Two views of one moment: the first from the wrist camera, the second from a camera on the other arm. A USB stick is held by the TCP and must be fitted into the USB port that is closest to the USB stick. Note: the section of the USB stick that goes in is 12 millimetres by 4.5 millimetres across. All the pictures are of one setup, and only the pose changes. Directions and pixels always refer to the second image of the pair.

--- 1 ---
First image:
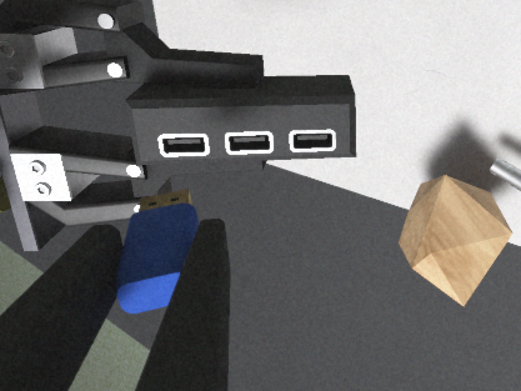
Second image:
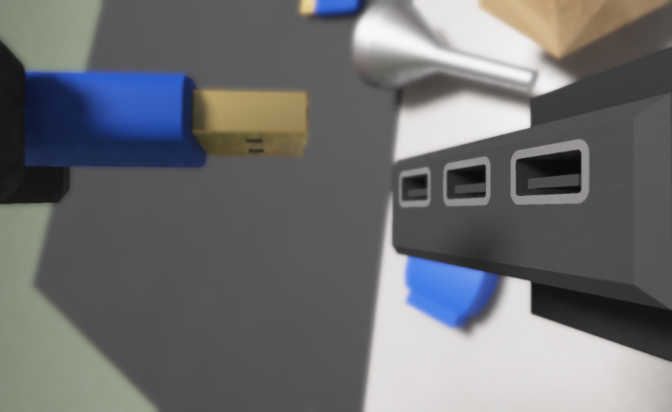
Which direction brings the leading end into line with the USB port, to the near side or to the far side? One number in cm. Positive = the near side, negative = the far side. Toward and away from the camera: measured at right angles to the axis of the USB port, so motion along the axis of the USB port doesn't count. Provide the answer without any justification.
0.2
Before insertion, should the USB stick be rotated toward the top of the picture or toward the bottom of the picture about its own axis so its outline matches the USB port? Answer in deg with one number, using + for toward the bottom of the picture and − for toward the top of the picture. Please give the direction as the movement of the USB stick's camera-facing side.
5
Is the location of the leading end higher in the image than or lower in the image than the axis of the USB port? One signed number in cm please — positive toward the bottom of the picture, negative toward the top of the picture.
-0.5
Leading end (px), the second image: (305, 127)
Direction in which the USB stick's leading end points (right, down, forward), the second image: [1.00, 0.01, 0.06]

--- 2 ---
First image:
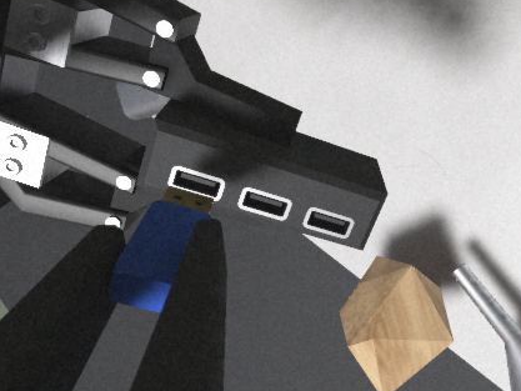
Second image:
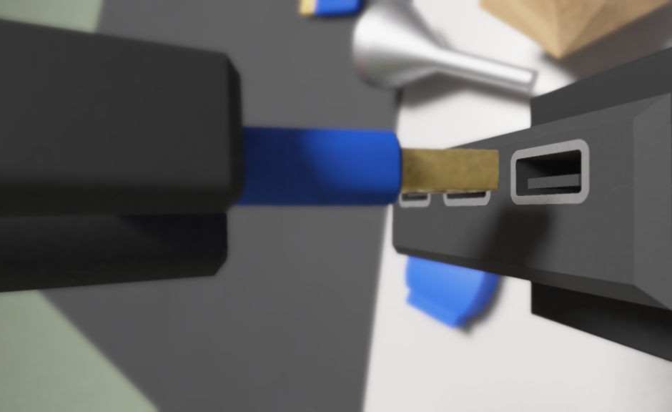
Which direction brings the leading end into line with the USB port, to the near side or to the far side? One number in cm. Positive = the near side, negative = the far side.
0.0
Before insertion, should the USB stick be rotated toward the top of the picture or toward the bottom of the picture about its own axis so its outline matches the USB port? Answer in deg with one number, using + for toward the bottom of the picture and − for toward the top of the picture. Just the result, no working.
0
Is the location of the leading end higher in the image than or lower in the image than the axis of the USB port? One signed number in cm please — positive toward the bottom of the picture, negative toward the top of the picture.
0.0
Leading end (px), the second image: (471, 173)
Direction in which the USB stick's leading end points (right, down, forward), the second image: [0.97, 0.00, 0.23]

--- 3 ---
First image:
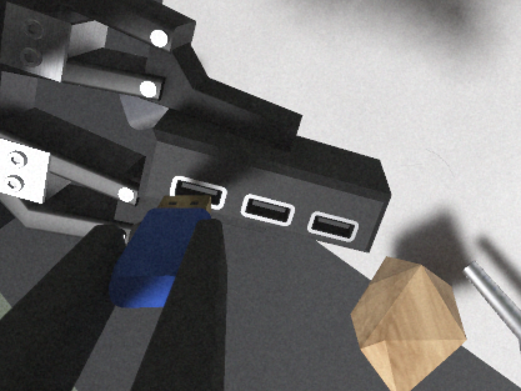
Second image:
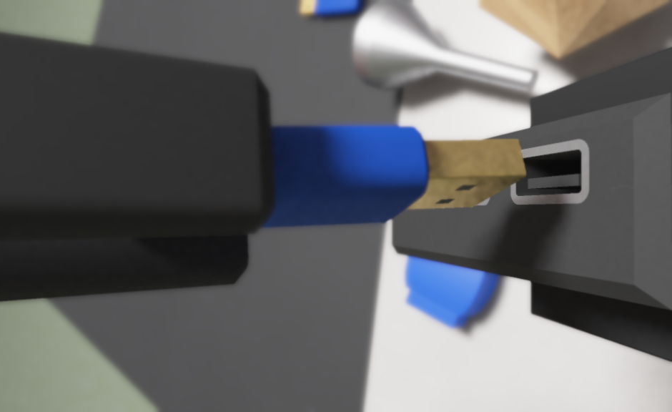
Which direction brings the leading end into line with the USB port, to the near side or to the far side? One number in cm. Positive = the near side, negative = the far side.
-0.1
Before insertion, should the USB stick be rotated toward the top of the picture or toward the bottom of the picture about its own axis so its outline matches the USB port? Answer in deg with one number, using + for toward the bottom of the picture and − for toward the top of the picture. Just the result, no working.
16
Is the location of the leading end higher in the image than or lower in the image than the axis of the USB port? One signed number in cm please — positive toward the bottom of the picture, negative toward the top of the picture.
0.0
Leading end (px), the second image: (495, 175)
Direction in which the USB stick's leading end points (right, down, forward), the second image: [0.97, -0.03, 0.23]
